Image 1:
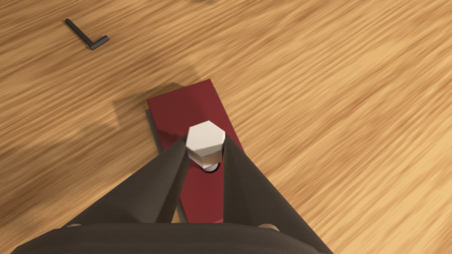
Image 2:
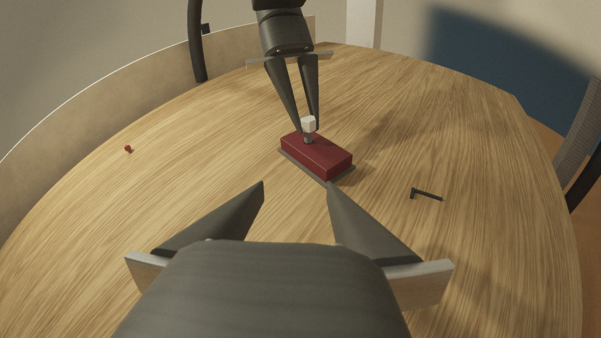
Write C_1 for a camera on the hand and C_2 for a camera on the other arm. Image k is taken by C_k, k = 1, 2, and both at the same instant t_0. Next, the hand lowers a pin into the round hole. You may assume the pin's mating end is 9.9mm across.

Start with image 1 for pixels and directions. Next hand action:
It's lined up and straight, so push it straight in.
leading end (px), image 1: (209, 162)
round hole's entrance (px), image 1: (209, 163)
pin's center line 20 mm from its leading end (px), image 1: (206, 149)
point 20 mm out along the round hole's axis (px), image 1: (207, 149)
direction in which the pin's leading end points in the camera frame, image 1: [0.01, 0.45, 0.89]
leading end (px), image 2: (308, 141)
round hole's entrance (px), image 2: (308, 141)
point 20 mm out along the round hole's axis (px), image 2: (307, 127)
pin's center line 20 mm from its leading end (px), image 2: (308, 127)
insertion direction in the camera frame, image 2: [0.02, 0.72, 0.69]
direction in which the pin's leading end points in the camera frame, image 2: [0.02, 0.72, 0.69]
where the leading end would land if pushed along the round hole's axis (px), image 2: (308, 141)
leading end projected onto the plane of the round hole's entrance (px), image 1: (209, 163)
